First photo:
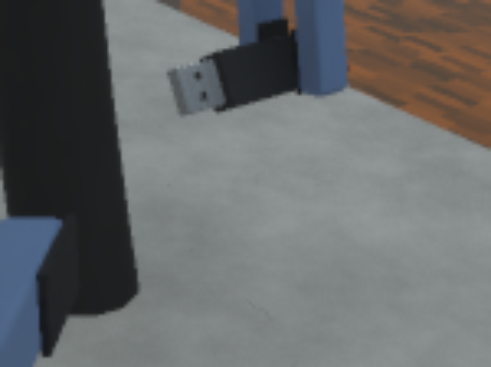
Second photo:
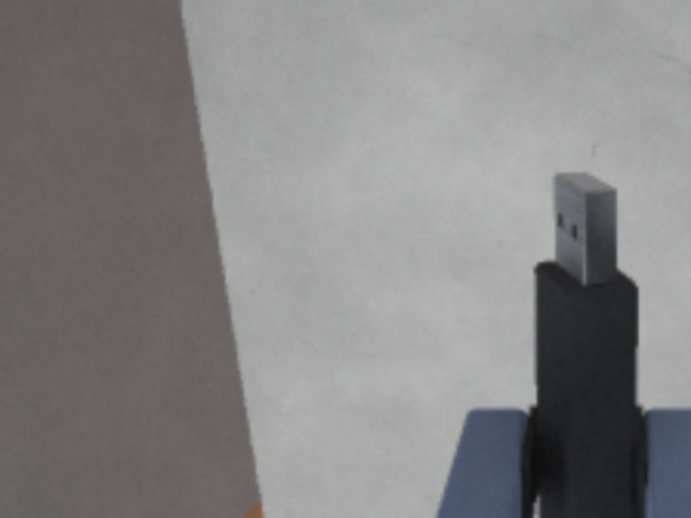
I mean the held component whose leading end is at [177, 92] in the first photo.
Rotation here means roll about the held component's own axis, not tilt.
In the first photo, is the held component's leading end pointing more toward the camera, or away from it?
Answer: toward
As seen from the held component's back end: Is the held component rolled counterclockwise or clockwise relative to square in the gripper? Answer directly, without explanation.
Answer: clockwise
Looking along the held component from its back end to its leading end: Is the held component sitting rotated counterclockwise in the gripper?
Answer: no
